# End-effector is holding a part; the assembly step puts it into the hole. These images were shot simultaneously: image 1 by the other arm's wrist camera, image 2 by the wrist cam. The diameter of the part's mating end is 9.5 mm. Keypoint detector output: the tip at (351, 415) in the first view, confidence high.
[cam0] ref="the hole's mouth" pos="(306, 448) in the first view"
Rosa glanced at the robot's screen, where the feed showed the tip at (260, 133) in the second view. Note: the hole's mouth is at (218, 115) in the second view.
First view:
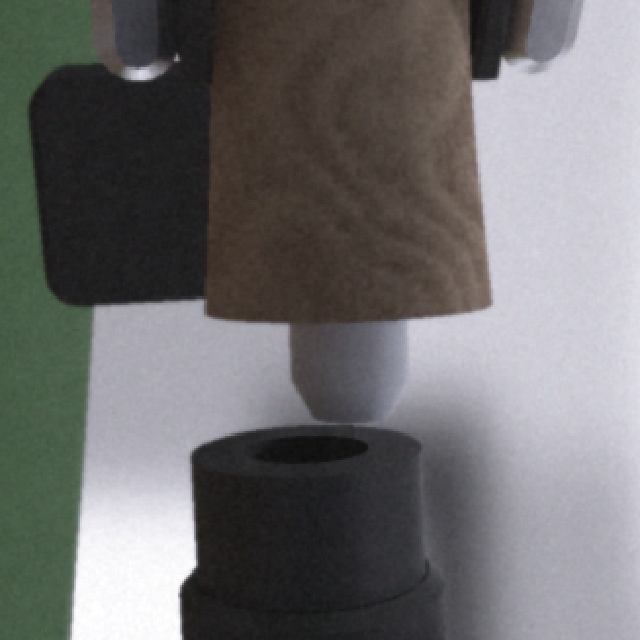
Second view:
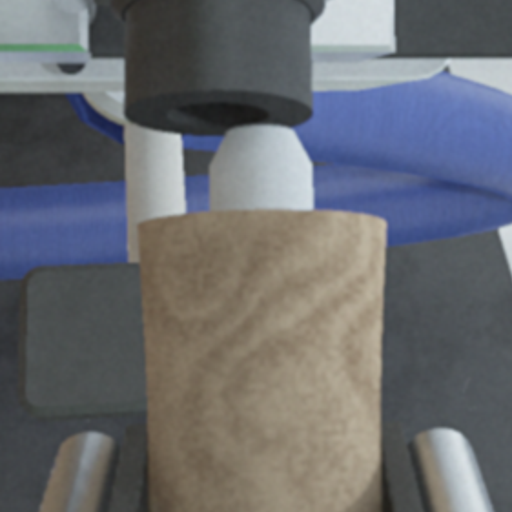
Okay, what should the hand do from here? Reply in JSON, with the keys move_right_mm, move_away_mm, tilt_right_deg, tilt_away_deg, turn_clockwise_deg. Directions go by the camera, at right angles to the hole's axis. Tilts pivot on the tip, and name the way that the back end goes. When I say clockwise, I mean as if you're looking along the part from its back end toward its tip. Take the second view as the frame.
{"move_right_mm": -3.9, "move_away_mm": 1.4, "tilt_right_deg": 0, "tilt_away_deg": 0, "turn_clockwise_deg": 0}
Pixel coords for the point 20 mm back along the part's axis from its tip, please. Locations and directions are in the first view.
(343, 164)
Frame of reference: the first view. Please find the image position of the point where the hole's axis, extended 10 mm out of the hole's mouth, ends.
(301, 322)
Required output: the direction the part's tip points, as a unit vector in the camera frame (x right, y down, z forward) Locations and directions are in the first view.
[0.04, 0.99, 0.12]
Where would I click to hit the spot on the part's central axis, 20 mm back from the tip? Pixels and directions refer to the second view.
(262, 352)
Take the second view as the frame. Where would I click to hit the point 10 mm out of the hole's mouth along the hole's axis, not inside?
(218, 219)
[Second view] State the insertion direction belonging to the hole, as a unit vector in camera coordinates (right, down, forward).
[-0.01, -0.97, 0.24]
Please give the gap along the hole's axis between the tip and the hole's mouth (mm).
2
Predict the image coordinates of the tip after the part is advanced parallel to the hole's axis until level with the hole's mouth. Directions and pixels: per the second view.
(259, 111)
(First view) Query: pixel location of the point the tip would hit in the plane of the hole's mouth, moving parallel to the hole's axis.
(352, 441)
